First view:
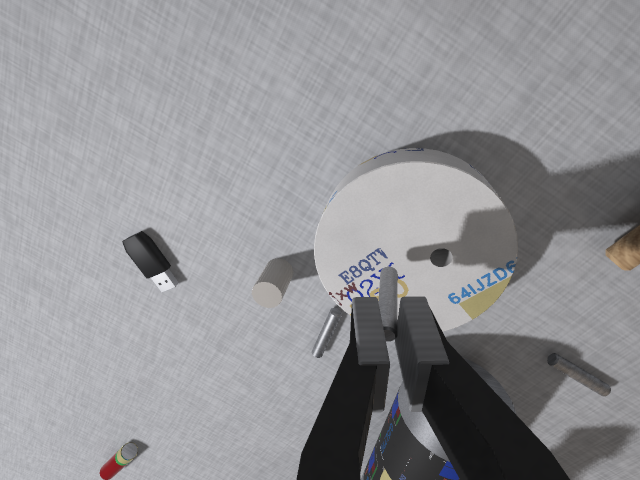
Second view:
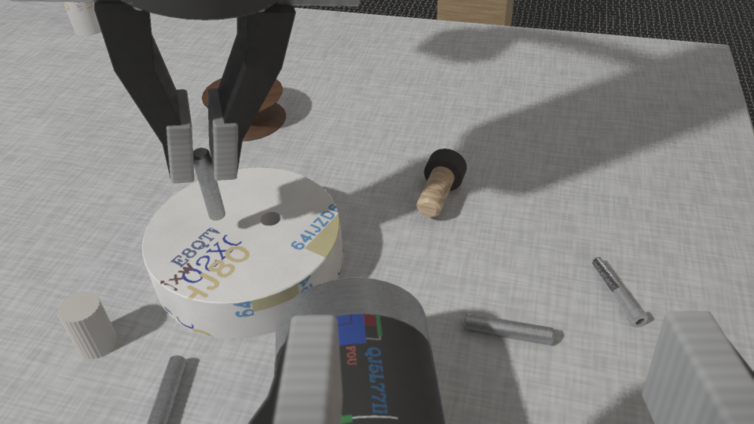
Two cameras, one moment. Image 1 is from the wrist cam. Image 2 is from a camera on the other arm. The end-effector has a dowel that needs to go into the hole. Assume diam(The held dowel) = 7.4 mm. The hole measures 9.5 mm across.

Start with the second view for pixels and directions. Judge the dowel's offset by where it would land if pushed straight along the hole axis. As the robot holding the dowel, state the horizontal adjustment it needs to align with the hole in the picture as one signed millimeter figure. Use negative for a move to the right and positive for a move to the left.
-22.6 mm
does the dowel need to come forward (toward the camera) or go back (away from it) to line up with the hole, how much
back, 2.9 mm
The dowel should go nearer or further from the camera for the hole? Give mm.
Further, 2.9 mm.
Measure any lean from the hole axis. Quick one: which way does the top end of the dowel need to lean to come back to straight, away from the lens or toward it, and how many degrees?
Away from the lens, 5°
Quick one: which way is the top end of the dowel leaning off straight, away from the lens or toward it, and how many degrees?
Toward the lens, 5°
